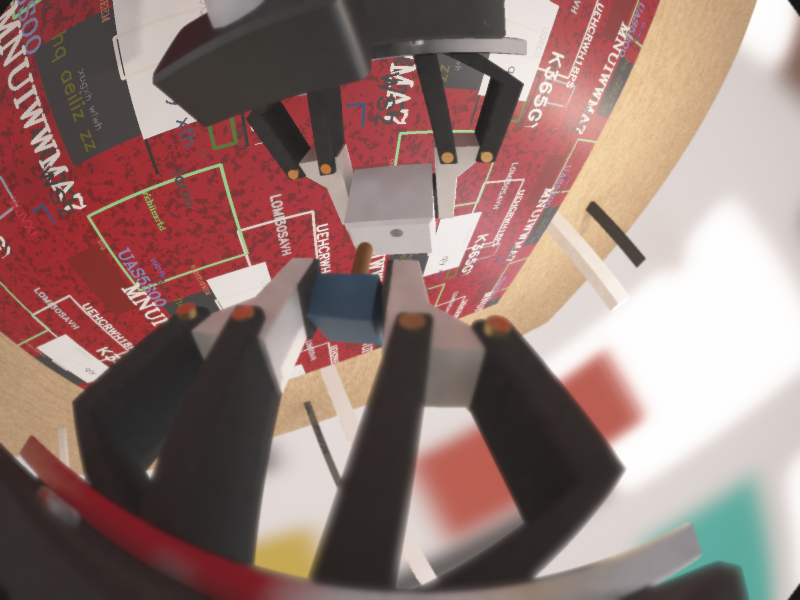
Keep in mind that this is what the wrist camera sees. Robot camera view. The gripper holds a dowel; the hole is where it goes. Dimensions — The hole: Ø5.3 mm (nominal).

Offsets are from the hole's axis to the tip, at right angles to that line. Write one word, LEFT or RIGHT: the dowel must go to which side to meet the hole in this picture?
RIGHT
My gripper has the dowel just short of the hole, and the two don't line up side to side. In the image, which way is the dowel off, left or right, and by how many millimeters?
Left, 10.0 mm
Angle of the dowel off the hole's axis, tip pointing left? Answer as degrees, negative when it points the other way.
-5
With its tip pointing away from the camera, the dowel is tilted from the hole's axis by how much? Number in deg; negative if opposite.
3
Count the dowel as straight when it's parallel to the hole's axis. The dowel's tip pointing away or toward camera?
away
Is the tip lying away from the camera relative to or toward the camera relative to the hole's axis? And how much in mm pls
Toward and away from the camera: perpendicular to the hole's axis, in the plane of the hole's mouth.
toward, 20.0 mm
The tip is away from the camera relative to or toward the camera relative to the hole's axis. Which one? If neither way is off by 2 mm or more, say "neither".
toward
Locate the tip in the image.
(366, 243)
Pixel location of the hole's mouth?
(396, 233)
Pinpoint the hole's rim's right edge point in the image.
(403, 233)
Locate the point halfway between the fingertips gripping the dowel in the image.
(354, 285)
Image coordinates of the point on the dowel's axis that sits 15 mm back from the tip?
(356, 285)
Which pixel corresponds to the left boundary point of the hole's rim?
(389, 232)
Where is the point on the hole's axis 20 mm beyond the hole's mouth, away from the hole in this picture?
(393, 277)
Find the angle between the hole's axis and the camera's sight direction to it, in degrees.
53°
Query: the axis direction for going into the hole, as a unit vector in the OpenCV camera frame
[0.04, -0.91, 0.41]
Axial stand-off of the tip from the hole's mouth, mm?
20.0 mm
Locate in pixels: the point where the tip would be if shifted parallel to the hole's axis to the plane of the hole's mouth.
(372, 196)
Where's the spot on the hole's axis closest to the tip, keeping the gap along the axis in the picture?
(393, 277)
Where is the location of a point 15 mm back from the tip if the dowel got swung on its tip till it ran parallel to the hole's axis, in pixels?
(361, 287)
